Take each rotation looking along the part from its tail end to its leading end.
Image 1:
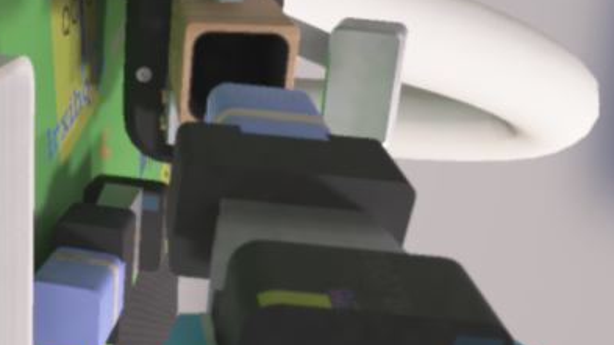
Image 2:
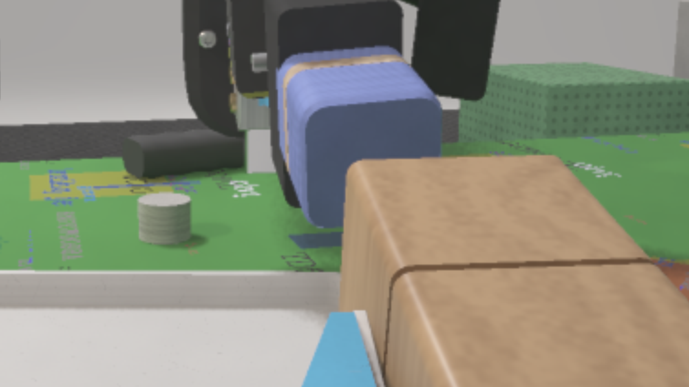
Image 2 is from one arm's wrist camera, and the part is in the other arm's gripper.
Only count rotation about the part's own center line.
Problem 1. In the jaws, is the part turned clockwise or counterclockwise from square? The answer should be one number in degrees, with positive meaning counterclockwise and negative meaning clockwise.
-4
